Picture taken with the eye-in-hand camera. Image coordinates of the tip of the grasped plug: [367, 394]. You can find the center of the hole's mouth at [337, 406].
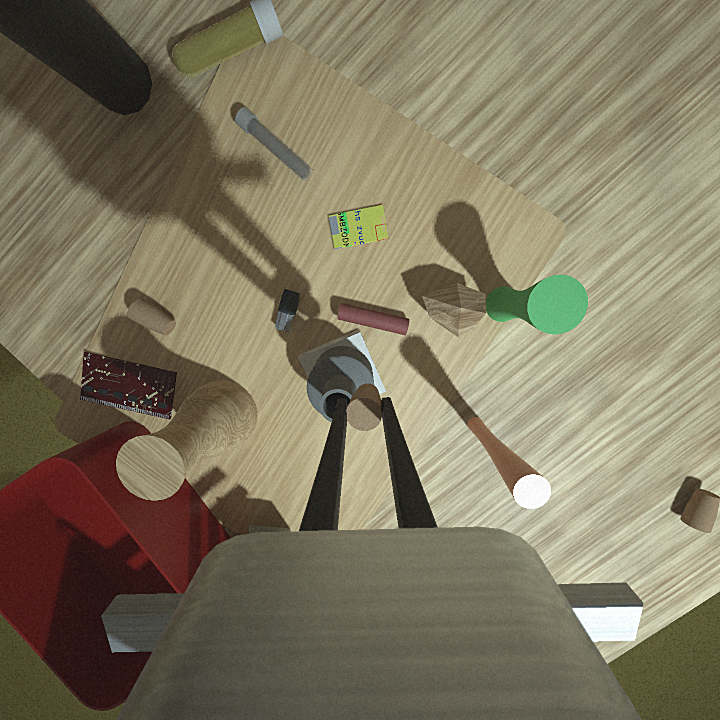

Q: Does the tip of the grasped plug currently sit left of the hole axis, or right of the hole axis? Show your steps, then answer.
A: Tip at [367, 394], hole at [337, 406]
Gap along the axis ≈ 6.4 mm
Pushed straight in, it lands at [367, 390]
Its miss has a component of 28.9 px right
Scale that way ≈ 1.48 px/mm
Offset = 28.9 / 1.48 = 19.5 mm
Final answer: right

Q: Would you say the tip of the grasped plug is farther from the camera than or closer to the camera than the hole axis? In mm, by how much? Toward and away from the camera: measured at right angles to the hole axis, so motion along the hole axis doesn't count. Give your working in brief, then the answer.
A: Tip at [367, 394], hole at [337, 406]
Gap along the axis ≈ 6.4 mm
Pushed straight in, it lands at [367, 390]
Its miss has a component of 17.4 px closer to the camera
Scale that way ≈ 1.39 px/mm
Offset = 17.4 / 1.39 = 12.5 mm
Final answer: 12.5 mm closer

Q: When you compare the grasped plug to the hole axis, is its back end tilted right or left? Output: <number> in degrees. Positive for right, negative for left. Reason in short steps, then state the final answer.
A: Tip at [367, 394]
30 mm back along its center line: [364, 413]
If it were straight, that would be at [368, 412]
The difference has a component of 4.7 px left
At about 1.76 px/mm, that's 4.7 / 1.76 = 2.7 mm
Its back end leans asin(2.7 / 30) = 5° that way, so its tip points right
Final answer: -5

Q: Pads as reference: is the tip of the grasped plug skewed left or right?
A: right

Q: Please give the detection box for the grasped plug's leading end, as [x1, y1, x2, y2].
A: [356, 383, 379, 404]

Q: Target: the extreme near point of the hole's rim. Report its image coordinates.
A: [338, 392]

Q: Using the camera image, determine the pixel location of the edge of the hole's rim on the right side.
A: [352, 407]

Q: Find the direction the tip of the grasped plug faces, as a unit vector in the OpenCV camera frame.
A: [0.09, -0.27, 0.96]

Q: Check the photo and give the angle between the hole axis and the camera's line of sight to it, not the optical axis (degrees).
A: 22
